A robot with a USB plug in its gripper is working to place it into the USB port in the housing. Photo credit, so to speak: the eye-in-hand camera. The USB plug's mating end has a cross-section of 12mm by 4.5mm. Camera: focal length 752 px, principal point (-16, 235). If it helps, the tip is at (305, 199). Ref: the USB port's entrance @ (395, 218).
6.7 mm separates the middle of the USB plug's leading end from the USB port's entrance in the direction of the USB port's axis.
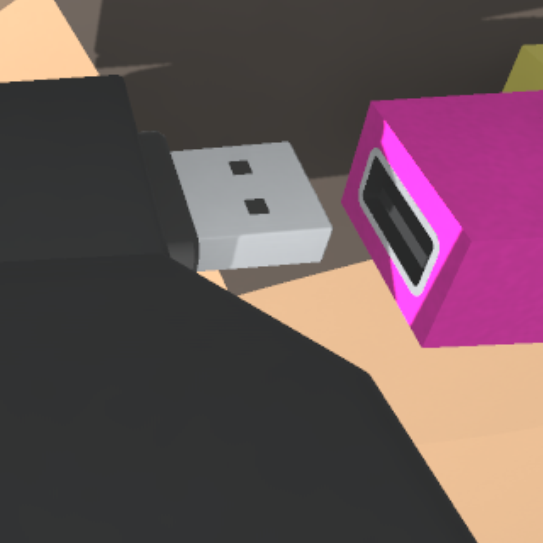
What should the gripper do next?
Twist the USB plug 5° counterclockwise, as seen from its tail end. Shift the USB plug 2.2 mm down in the image and 2.7 mm towards the camera. Then push it straight in.

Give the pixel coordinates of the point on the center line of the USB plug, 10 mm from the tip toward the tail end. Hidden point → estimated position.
(198, 208)

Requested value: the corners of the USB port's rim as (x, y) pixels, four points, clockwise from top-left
(375, 153), (435, 244), (416, 289), (361, 196)

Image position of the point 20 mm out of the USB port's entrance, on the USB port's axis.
(168, 231)

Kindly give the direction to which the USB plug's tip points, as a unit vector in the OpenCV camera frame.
[1.00, -0.08, -0.03]

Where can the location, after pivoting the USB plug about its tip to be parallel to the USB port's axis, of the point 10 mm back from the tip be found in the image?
(197, 205)

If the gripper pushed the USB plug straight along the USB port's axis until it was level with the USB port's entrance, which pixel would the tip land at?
(379, 195)
